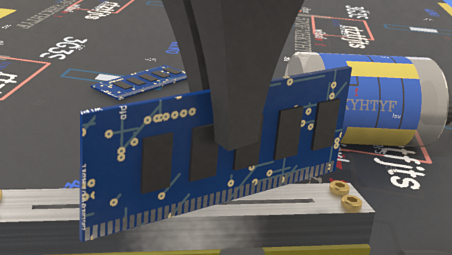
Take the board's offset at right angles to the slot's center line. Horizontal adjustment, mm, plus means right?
-13 mm

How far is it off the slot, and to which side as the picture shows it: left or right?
13 mm to the right

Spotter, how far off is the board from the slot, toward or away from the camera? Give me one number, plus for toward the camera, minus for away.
+8 mm

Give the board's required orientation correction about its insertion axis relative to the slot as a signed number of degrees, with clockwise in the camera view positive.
22°

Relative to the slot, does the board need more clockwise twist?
Yes.

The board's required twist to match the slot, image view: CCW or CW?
CW
